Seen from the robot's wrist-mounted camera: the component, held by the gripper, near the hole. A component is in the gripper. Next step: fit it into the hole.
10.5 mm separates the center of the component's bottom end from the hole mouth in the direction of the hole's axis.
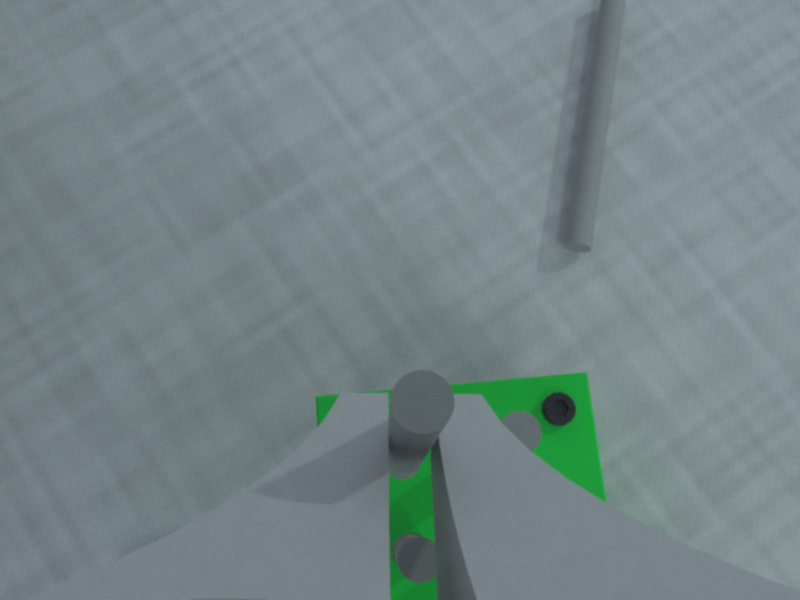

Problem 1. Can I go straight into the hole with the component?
Yes. It's lined up and straight, so guide it straight in.
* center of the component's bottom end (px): (404, 455)
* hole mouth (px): (402, 460)
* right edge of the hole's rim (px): (420, 460)
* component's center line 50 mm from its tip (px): (420, 408)
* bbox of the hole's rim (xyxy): [384, 442, 420, 479]
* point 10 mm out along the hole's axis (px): (404, 455)
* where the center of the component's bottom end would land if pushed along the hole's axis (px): (403, 460)
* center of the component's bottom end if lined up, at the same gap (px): (404, 455)
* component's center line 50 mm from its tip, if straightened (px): (420, 408)
